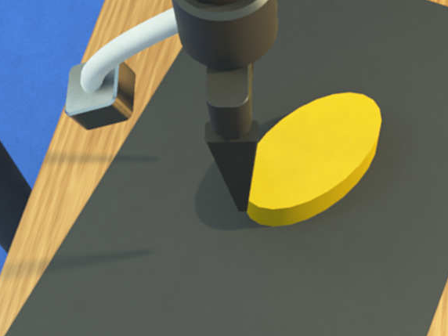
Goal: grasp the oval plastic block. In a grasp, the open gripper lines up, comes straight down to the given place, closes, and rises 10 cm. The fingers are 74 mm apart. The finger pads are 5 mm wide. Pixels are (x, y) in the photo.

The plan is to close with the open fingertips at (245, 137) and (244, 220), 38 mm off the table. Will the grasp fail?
Yes
